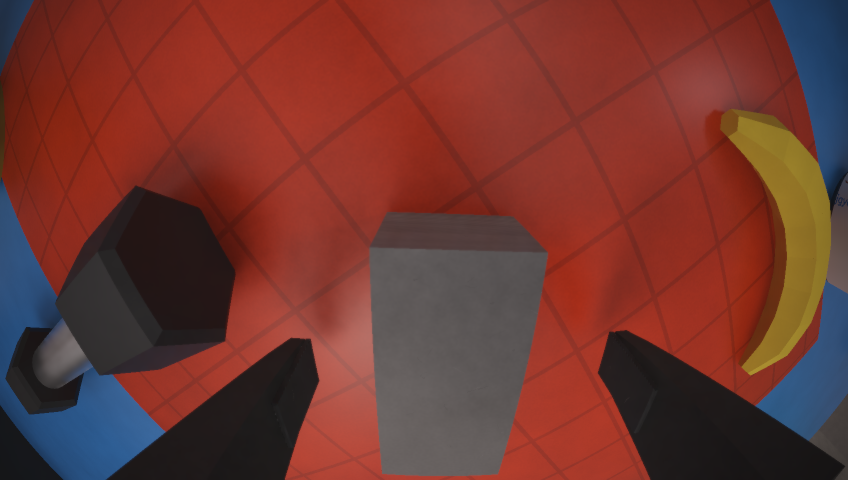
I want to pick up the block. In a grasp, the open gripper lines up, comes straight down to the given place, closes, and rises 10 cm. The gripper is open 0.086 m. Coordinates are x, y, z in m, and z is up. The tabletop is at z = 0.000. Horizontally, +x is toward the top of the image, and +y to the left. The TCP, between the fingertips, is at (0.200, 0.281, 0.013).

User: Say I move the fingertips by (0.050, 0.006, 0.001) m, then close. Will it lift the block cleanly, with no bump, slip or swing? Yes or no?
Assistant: No

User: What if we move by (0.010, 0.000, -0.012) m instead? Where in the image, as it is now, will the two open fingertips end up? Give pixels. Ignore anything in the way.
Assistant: (321, 310) and (594, 305)

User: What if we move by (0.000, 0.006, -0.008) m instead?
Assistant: (306, 343) and (577, 339)
